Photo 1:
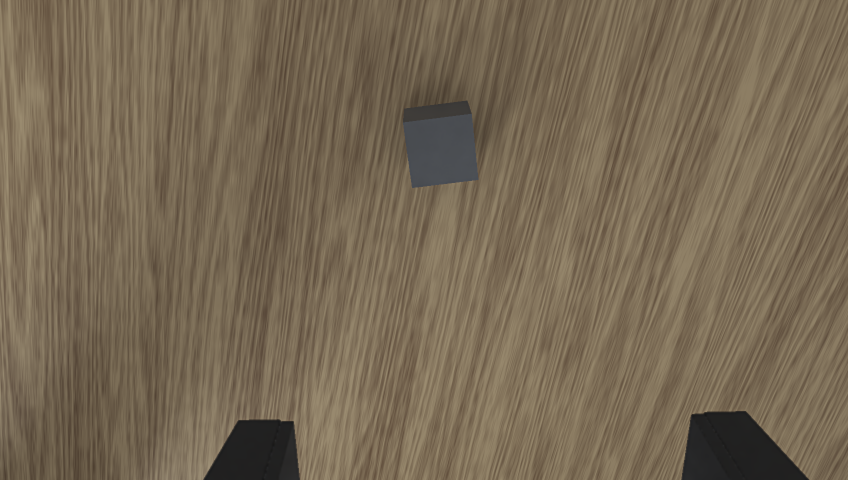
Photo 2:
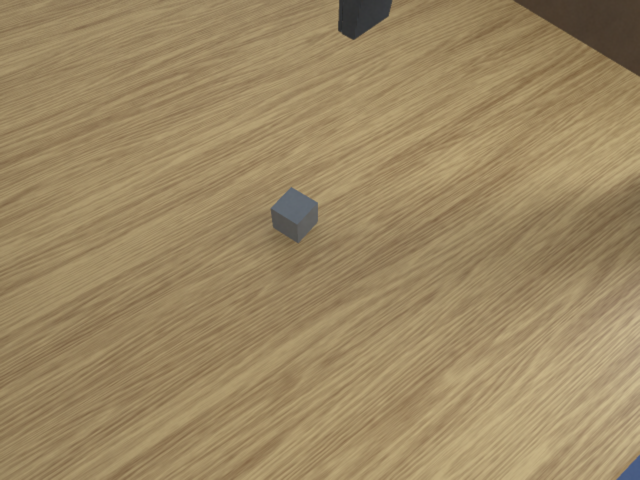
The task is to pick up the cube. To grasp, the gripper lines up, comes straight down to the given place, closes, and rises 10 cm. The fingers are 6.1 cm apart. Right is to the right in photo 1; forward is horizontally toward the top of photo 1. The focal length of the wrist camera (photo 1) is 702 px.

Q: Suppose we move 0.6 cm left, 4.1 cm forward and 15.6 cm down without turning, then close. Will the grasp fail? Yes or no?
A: Yes

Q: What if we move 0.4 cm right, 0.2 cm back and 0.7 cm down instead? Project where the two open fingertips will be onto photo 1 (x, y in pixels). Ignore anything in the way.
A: (330, 462) and (689, 456)
